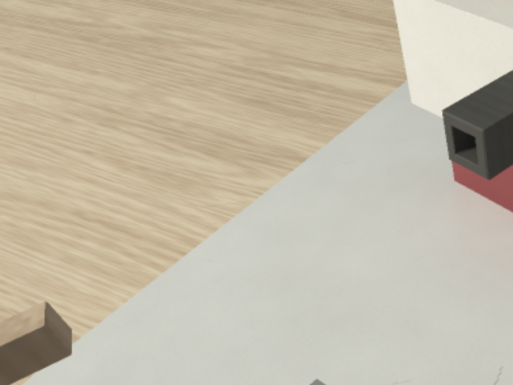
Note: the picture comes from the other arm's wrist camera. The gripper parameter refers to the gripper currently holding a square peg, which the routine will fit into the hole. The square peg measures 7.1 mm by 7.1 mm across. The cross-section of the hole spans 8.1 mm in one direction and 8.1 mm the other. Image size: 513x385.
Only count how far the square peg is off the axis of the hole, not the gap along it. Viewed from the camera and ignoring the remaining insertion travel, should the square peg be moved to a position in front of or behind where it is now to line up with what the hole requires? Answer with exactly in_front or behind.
behind

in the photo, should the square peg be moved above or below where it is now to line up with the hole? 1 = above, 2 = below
2

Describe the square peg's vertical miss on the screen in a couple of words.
Too far up

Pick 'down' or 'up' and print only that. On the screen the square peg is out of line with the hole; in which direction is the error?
up

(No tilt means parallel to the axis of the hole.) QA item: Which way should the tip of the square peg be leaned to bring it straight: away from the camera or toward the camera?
The tip should be leaned 19° away from the camera.
